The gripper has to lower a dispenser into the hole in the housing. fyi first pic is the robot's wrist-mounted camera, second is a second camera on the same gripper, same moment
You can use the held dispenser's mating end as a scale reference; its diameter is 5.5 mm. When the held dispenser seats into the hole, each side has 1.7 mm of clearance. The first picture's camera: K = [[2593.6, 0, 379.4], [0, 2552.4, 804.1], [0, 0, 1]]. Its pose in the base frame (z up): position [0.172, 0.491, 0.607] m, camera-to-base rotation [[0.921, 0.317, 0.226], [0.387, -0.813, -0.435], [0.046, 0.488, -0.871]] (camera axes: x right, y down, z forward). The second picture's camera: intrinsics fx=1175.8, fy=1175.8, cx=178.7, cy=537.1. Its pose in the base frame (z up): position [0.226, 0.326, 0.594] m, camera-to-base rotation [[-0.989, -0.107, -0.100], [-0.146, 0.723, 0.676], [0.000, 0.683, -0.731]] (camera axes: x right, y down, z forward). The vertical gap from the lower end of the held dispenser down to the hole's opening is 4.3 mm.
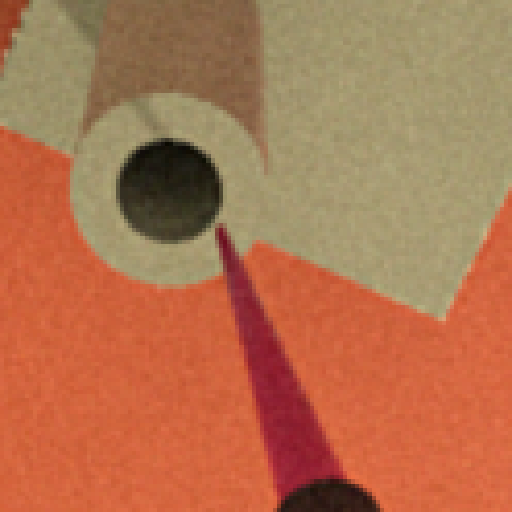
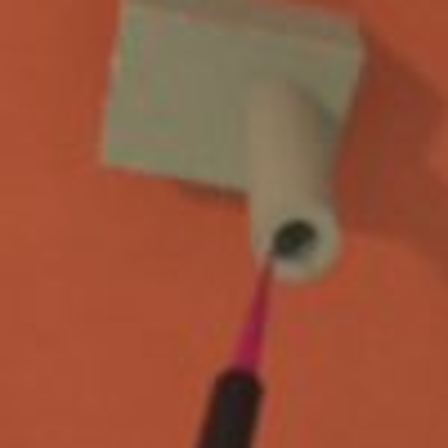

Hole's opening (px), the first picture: (169, 191)
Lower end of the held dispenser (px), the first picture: (220, 230)
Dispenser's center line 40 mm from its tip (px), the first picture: (300, 456)
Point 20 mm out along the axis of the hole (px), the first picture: (162, 264)
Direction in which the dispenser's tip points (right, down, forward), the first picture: [-0.19, -0.58, 0.79]
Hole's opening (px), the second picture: (295, 241)
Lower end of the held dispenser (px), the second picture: (273, 248)
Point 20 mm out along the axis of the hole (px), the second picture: (304, 298)
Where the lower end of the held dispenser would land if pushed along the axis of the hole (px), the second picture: (272, 236)
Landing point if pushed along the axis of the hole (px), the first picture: (220, 215)

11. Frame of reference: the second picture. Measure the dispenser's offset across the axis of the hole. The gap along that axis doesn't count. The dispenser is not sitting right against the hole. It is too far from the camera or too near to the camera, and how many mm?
Too near to the camera, by 1.8 mm.

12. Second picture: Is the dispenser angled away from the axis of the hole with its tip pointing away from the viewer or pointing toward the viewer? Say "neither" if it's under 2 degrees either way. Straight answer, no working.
Away

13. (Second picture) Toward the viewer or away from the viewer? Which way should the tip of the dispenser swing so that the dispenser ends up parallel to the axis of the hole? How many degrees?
Toward, 6 degrees
